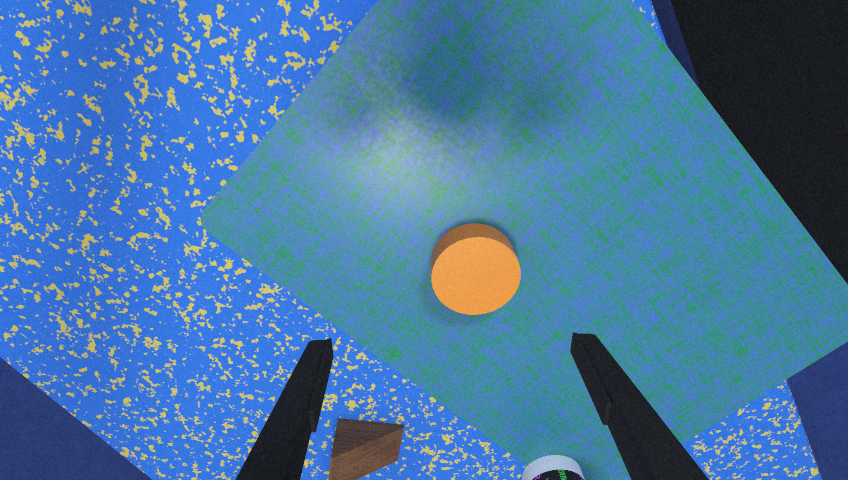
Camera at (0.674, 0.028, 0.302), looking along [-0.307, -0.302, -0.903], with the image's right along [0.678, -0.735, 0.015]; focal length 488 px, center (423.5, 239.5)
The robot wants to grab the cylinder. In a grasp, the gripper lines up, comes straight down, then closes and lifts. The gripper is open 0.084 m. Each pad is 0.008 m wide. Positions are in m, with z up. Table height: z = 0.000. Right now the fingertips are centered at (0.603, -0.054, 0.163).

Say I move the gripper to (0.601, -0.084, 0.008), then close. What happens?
A finger catches its edge, and pushes it aside.

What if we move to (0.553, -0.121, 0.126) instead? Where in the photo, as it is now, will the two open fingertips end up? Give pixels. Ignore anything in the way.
(389, 434) and (559, 430)

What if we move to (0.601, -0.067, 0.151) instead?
(362, 349) and (579, 344)

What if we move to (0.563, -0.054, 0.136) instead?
(284, 362) and (480, 358)

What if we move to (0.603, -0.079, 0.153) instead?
(388, 365) and (605, 360)
